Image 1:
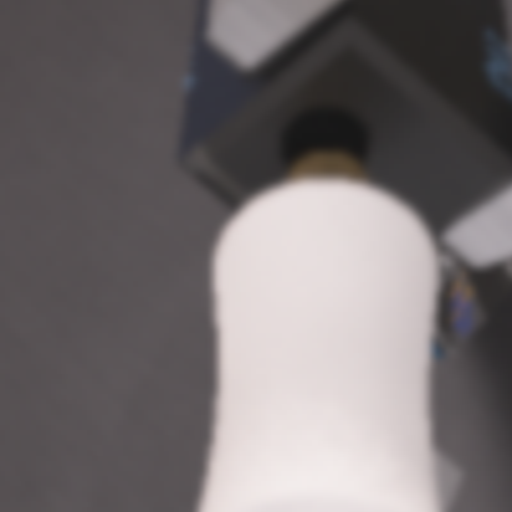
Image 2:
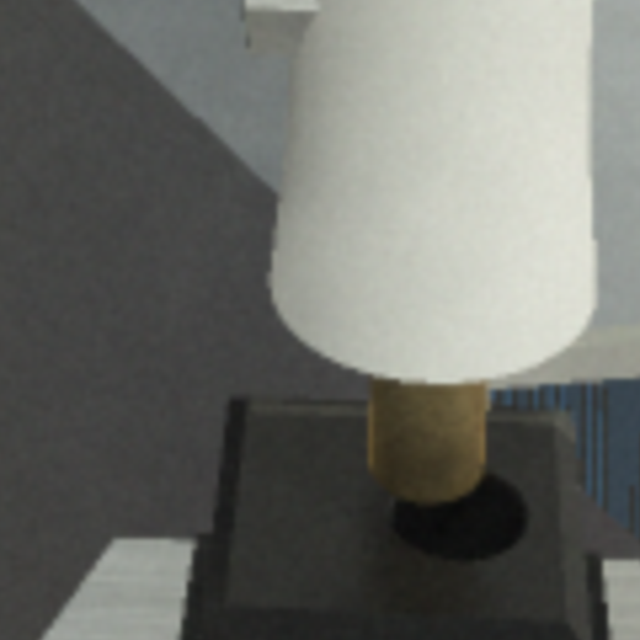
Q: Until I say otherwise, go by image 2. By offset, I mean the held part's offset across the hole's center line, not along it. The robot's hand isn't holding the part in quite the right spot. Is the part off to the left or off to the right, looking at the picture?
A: It's off to the left.

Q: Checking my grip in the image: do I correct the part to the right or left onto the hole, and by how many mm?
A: Right, 2.3 mm

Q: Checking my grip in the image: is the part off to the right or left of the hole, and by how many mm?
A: Left, 2.3 mm

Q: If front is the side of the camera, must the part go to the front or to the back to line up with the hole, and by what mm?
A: To the front, 1.8 mm.

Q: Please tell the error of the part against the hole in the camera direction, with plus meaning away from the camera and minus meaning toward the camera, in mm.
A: +1.8 mm

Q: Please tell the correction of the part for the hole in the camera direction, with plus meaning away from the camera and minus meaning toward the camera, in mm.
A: -1.8 mm
